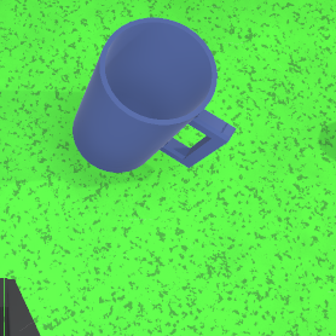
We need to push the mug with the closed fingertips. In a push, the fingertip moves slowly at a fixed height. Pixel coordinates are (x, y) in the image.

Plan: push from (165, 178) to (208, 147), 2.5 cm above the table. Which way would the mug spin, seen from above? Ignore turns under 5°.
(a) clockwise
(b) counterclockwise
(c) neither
b
